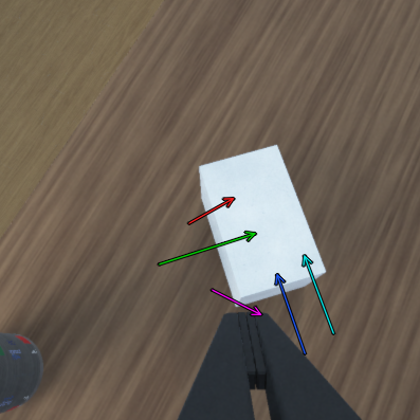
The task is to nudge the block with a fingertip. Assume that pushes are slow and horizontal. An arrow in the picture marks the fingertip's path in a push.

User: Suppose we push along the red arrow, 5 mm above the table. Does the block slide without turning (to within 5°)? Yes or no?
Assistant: No

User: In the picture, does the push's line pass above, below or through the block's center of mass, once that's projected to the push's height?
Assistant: Above it

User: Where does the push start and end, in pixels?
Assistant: From [188, 223] to [233, 198]
